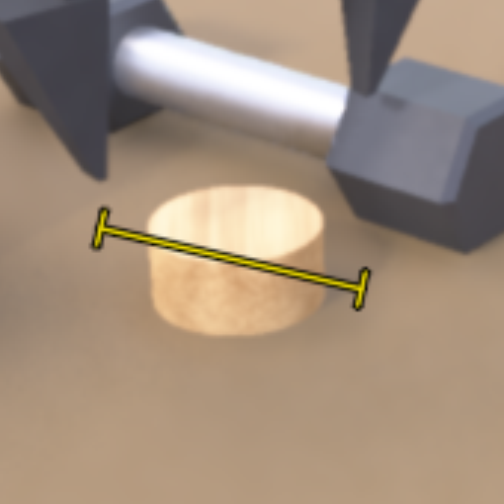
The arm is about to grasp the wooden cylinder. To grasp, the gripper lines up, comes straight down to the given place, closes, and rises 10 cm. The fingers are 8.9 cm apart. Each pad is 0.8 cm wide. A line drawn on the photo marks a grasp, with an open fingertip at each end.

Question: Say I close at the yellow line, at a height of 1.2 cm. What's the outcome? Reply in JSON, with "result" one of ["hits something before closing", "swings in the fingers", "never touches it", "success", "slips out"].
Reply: {"result": "success"}
